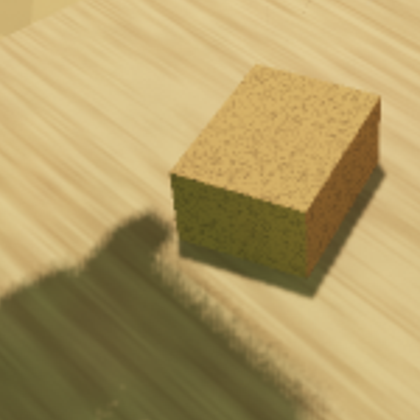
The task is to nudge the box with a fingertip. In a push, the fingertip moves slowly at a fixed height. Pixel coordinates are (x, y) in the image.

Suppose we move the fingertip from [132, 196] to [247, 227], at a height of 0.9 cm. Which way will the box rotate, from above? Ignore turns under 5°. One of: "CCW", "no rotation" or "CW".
CCW
